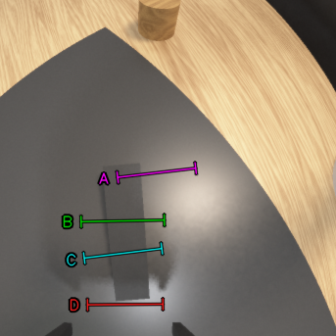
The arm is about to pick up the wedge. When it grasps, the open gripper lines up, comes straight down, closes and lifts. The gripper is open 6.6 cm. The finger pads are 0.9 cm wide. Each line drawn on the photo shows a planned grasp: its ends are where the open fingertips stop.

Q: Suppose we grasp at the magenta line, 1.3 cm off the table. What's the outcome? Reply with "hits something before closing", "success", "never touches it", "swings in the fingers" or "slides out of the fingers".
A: hits something before closing
